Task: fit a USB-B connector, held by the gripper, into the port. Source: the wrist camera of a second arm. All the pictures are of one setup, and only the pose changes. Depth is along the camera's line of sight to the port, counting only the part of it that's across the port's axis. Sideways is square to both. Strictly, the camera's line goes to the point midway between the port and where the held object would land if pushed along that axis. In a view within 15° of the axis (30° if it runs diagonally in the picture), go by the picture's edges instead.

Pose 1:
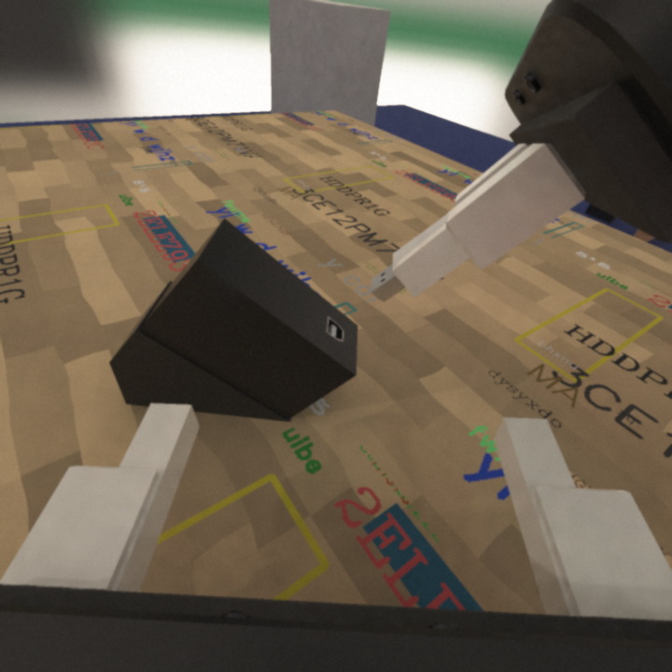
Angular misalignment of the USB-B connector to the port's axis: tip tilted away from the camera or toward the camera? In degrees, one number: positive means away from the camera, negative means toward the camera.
1

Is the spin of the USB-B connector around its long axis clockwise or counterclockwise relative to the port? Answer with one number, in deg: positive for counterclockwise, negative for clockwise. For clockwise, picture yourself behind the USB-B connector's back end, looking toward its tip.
2

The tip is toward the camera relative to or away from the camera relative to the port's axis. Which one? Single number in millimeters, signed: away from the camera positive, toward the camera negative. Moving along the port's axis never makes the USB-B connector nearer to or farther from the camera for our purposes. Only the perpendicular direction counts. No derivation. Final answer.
4

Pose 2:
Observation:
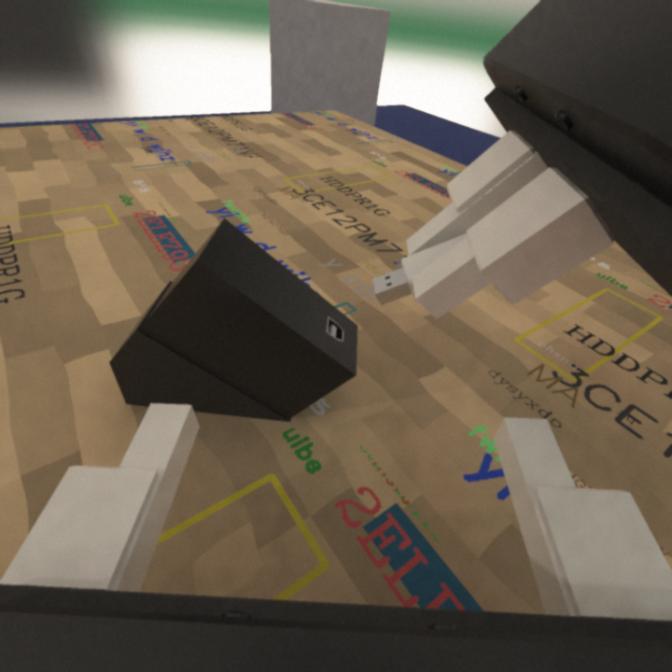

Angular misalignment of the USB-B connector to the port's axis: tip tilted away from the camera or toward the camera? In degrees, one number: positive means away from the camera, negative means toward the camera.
-14

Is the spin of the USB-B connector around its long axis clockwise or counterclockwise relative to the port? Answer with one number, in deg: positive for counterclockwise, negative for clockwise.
11

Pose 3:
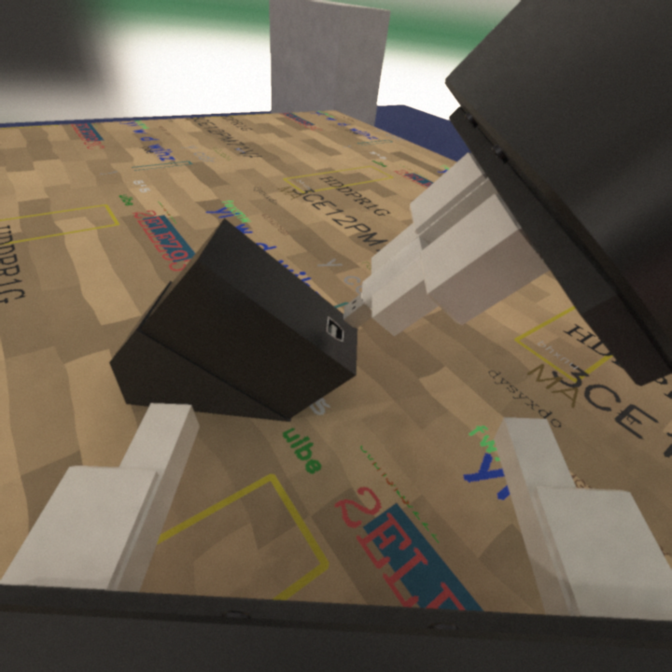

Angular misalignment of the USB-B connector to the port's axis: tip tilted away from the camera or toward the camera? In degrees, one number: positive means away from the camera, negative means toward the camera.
0

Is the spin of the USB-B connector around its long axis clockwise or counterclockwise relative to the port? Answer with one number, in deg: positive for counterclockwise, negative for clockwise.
0

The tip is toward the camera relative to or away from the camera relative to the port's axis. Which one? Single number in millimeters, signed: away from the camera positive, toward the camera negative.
0

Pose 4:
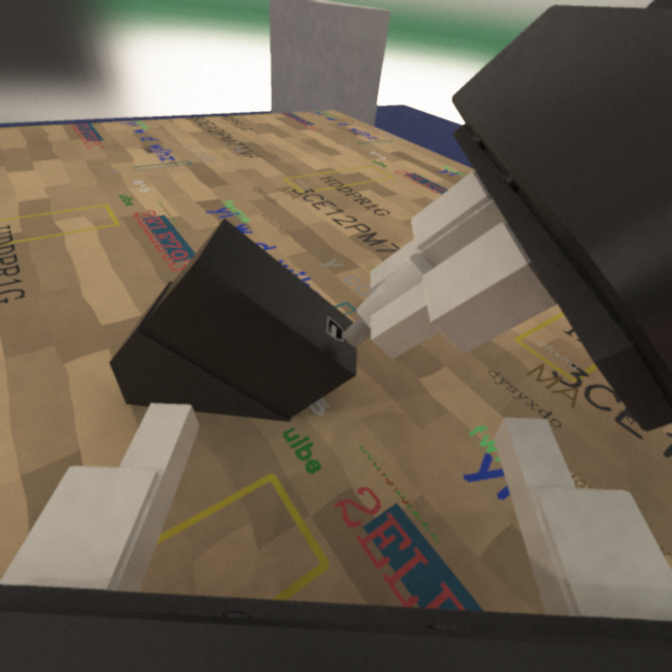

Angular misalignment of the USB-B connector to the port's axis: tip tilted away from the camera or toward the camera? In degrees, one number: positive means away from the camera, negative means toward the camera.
1

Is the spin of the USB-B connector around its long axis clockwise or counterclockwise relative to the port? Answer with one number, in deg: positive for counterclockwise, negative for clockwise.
-29

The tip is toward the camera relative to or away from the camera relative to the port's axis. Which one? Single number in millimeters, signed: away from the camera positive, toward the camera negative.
-4

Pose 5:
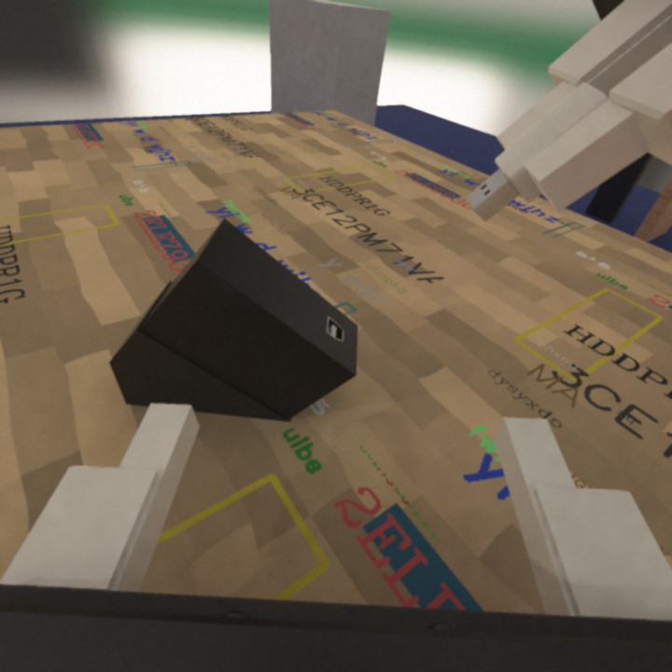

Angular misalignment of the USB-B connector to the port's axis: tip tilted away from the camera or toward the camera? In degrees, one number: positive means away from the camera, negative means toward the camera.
1

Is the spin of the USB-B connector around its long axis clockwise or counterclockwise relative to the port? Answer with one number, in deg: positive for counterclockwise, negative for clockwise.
7

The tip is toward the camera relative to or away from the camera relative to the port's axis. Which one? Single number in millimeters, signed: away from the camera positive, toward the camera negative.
1

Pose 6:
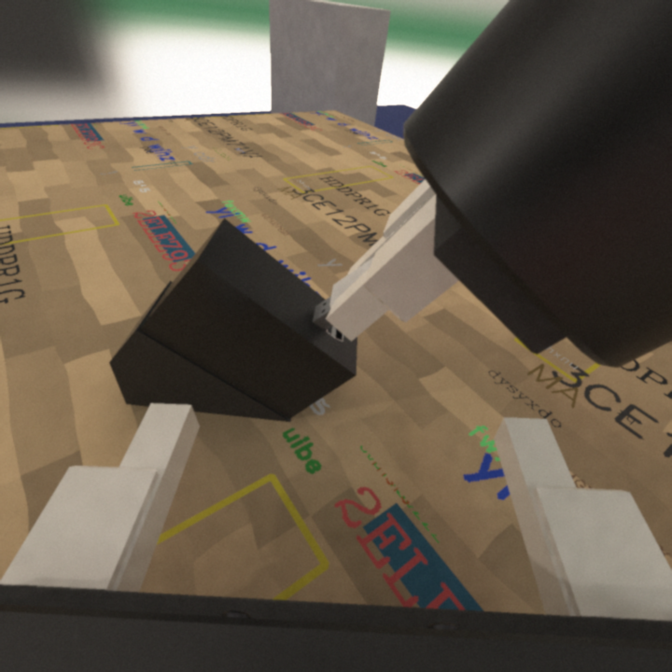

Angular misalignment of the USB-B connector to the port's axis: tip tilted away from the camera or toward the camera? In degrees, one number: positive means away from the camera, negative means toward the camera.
7

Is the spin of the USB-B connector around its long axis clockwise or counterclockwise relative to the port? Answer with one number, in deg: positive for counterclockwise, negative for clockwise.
5

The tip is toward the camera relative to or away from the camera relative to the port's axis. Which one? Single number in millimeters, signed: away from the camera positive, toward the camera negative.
-5

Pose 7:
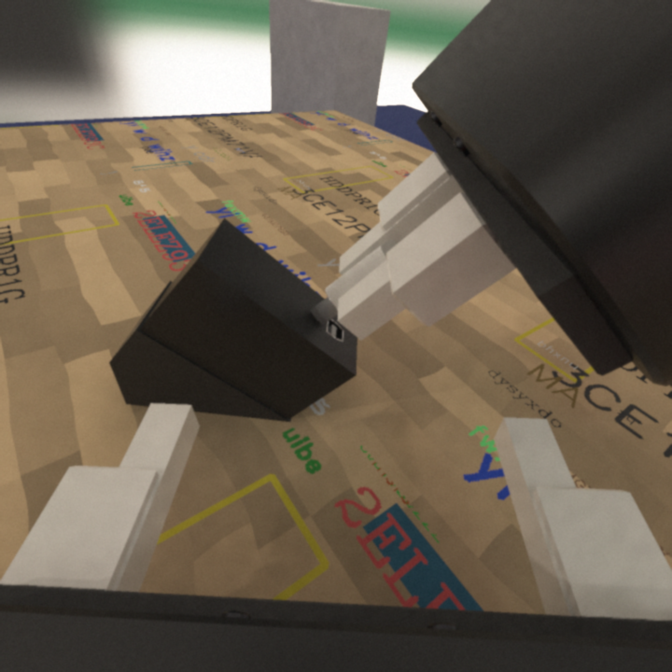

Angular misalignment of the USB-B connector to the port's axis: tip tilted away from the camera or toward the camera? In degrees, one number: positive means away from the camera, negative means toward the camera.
7

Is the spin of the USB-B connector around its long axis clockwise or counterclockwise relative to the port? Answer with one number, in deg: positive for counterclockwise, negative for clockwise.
-25

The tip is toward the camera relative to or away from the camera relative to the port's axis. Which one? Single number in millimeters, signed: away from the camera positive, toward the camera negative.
-4

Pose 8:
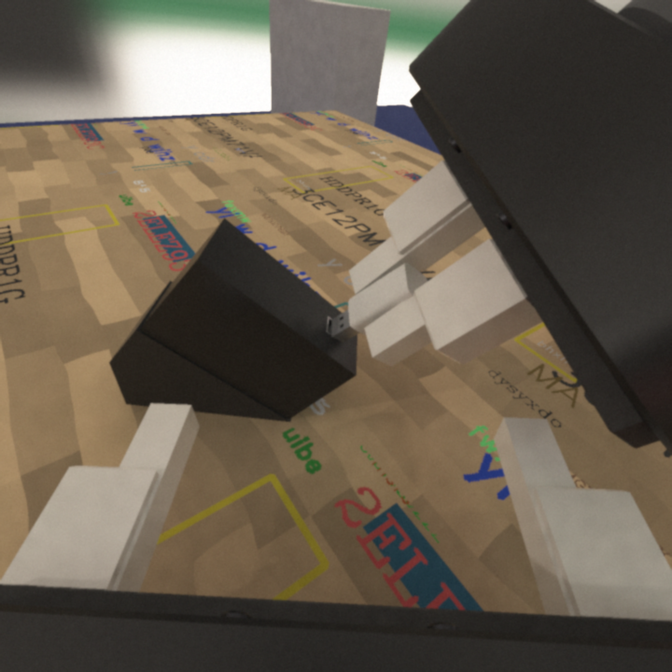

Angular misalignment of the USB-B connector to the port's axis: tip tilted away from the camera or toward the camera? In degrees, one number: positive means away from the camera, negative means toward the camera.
8

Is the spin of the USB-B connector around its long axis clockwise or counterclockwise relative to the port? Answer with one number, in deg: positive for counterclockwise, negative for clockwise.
14
